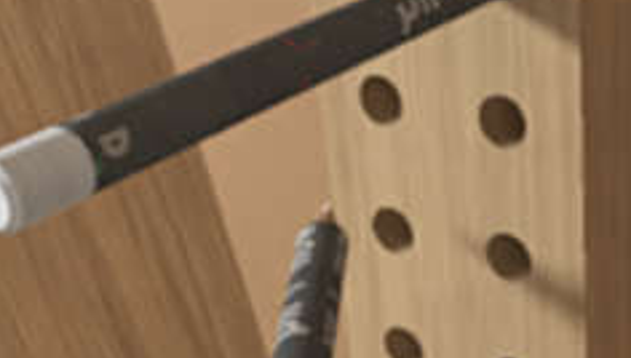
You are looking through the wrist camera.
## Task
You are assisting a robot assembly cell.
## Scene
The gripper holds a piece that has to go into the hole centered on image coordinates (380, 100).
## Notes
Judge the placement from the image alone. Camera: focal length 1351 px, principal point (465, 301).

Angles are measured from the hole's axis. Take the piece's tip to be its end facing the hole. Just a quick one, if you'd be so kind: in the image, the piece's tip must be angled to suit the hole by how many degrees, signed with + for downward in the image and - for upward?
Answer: +17.5°
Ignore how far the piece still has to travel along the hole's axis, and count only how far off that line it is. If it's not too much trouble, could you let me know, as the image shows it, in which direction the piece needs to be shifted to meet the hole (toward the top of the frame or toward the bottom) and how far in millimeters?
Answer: Toward the top of the frame, 11.7 mm
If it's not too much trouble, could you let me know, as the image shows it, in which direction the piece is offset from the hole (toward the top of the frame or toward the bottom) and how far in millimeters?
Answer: Toward the bottom of the frame, 11.7 mm
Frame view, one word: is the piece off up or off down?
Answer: down
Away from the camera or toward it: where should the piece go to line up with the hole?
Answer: Toward it
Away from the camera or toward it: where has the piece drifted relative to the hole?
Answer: Away from it
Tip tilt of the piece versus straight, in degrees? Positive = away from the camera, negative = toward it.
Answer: +30.2°
